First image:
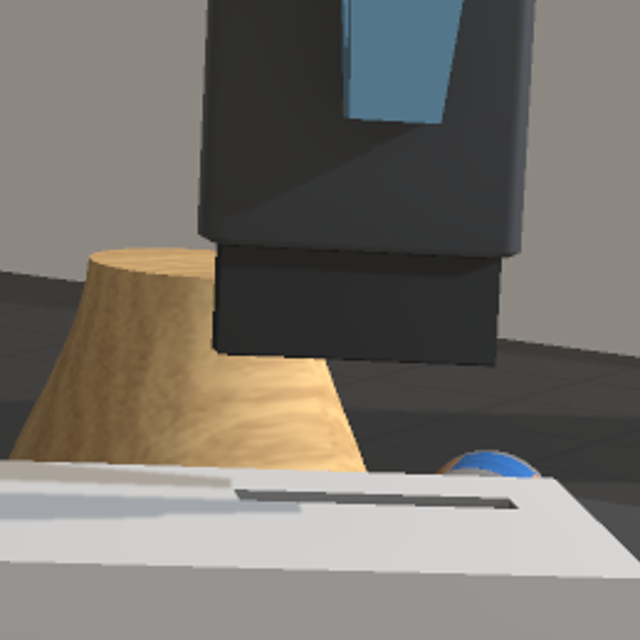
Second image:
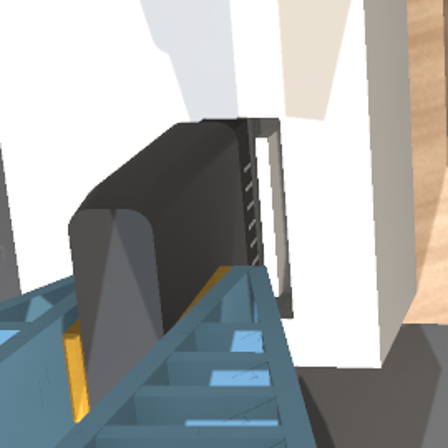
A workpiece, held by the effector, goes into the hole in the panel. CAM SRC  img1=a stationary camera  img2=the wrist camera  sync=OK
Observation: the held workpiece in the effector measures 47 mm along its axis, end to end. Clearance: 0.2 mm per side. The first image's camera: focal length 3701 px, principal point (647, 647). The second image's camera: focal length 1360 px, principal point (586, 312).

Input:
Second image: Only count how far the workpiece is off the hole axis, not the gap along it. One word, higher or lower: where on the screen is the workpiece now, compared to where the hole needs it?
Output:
higher
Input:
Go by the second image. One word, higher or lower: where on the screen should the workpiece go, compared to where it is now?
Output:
lower
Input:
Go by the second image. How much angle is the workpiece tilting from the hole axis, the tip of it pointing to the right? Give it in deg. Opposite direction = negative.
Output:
-3
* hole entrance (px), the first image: (376, 499)
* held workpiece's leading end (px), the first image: (353, 358)
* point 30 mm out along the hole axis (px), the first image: (392, 219)
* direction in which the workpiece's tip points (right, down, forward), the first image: [-0.06, 0.98, 0.17]
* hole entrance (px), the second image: (265, 220)
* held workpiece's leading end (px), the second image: (234, 228)
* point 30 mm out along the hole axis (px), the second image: (202, 288)
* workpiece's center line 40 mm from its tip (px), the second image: (147, 337)
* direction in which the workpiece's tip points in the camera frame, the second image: [-0.01, -0.34, 0.94]
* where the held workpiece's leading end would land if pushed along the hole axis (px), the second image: (264, 198)
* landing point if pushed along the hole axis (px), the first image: (345, 498)
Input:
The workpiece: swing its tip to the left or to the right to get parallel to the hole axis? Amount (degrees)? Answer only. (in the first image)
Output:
0°
